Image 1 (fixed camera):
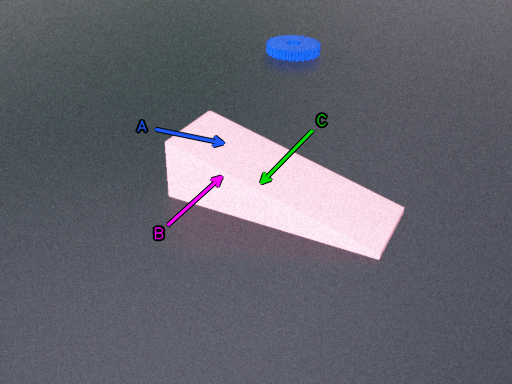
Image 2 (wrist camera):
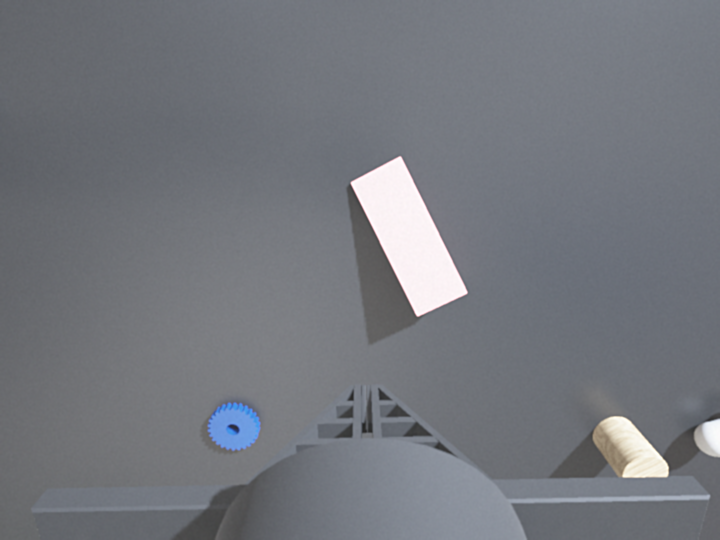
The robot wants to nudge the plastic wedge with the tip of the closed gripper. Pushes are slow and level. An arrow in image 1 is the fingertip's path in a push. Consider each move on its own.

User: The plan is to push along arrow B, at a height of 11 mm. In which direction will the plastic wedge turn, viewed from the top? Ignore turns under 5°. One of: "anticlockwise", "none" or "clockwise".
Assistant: clockwise

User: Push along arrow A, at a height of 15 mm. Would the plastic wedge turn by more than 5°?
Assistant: Yes

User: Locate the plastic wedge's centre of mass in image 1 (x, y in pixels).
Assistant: (258, 179)
